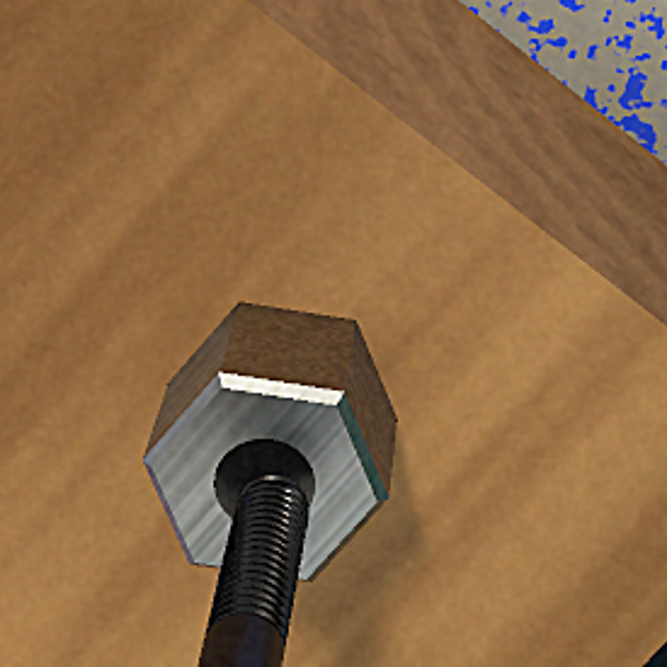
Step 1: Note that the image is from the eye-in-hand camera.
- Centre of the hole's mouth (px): (264, 484)
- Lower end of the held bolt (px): (273, 506)
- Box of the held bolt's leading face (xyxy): [236, 472, 310, 539]
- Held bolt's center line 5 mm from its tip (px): (257, 584)
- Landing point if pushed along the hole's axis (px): (277, 484)
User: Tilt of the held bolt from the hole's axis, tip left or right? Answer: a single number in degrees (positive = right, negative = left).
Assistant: 0
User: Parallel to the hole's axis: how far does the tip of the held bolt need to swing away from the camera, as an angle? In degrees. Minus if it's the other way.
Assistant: 0
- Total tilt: 0°
